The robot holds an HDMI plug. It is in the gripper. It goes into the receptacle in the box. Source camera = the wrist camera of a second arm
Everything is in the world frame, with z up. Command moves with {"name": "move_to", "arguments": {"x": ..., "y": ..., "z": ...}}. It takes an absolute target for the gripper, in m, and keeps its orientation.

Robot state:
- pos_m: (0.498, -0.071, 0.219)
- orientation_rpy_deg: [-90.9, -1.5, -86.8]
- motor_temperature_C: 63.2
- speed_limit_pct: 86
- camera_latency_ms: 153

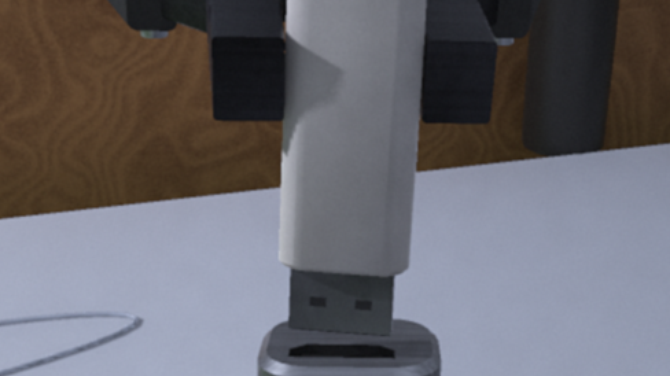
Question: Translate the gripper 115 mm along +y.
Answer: {"name": "move_to", "arguments": {"x": 0.498, "y": 0.044, "z": 0.219}}
